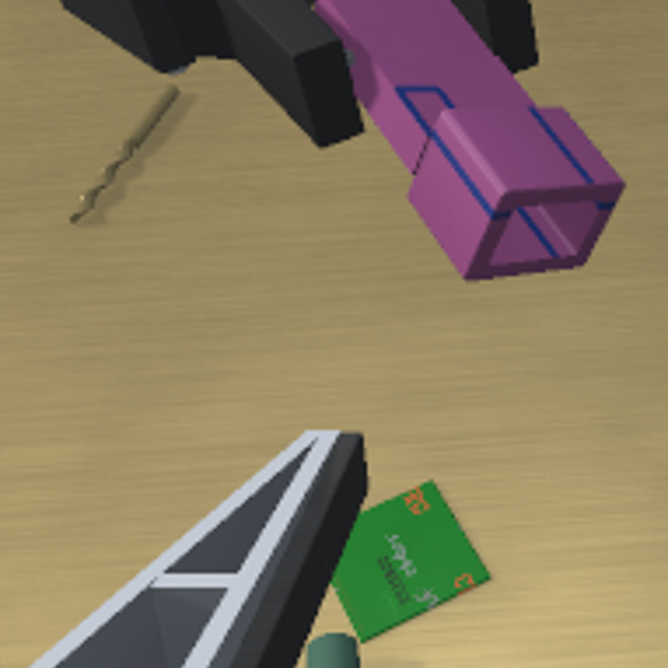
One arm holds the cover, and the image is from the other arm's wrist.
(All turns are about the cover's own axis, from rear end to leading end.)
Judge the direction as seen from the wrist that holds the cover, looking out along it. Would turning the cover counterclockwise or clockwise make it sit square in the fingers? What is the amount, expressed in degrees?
clockwise, 26 degrees
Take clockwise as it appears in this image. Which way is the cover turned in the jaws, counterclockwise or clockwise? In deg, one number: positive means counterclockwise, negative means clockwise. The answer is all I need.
-26
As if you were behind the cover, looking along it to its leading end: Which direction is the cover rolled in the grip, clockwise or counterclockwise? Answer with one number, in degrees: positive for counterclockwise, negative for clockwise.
+26
